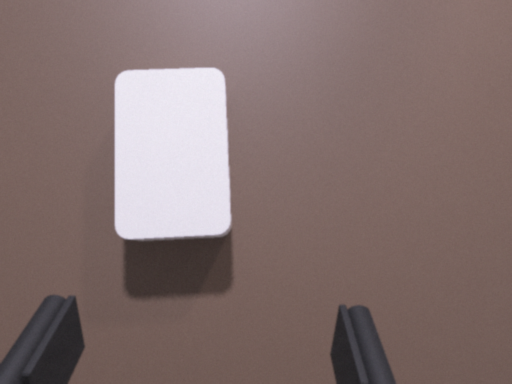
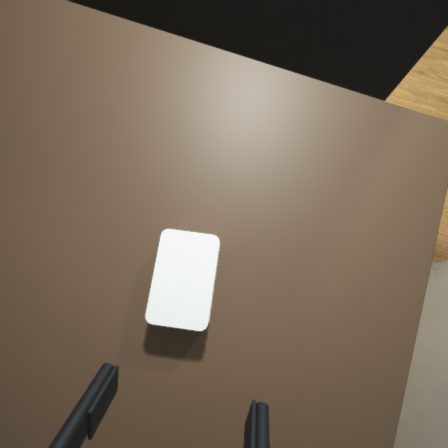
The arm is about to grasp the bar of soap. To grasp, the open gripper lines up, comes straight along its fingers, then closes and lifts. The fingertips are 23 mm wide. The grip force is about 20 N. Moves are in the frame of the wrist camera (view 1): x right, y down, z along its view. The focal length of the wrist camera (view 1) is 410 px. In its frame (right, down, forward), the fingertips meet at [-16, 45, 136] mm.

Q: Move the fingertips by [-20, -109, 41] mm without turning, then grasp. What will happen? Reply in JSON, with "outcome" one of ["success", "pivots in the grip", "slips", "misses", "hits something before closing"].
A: {"outcome": "misses"}

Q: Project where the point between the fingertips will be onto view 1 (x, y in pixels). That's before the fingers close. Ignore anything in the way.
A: [173, 43]

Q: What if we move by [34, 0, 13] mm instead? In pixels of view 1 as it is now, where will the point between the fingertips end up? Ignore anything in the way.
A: [305, 314]

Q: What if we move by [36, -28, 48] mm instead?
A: [300, 228]

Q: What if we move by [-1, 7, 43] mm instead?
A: [218, 308]

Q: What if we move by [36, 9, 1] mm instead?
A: [315, 352]
